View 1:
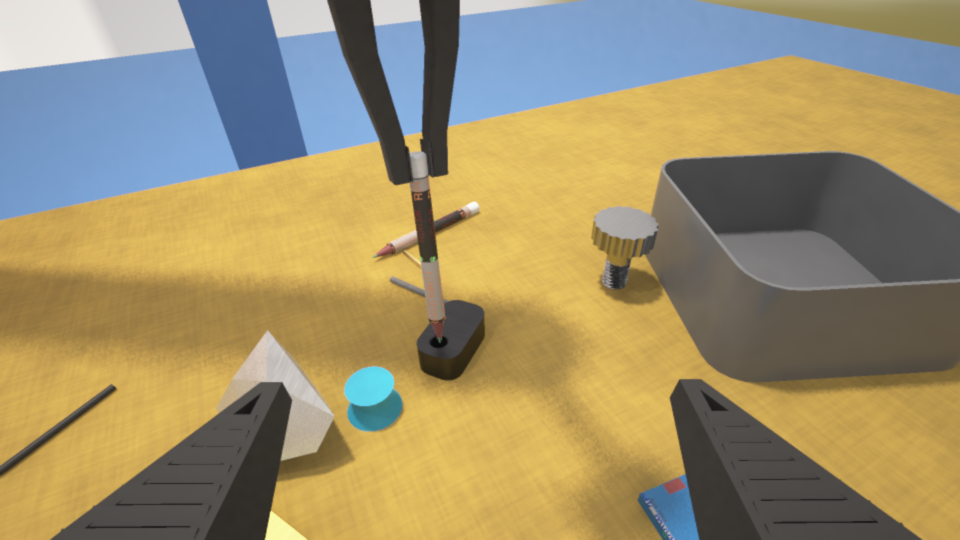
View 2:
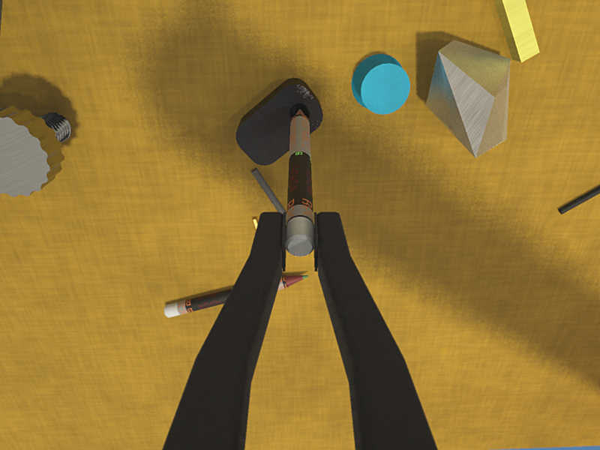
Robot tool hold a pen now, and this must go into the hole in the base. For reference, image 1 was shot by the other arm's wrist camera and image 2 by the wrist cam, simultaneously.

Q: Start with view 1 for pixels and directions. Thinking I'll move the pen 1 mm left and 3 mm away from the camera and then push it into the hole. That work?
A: No. Swing the pen's tail end 9° toward the camera, pivoting on its leading end. Then make that move, and push it straight in.

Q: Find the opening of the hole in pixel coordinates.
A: (438, 341)

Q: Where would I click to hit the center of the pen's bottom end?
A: (440, 342)

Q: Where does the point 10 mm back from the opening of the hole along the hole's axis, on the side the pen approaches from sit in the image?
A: (437, 330)

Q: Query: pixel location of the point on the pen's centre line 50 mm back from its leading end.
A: (431, 277)

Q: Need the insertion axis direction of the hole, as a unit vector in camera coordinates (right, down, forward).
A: [0.02, 0.79, 0.61]

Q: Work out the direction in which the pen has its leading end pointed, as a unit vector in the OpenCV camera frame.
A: [0.06, 0.87, 0.48]

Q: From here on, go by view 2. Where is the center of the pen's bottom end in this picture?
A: (300, 110)

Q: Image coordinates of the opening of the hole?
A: (299, 114)

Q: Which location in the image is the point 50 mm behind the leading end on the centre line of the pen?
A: (300, 148)

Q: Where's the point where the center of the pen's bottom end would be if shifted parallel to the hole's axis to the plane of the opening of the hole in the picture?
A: (299, 109)

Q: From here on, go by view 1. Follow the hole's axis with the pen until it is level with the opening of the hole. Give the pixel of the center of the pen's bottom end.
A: (440, 344)

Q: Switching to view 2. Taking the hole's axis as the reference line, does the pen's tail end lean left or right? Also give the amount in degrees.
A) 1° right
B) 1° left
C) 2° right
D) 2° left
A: D

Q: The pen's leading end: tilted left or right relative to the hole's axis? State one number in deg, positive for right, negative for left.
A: 2
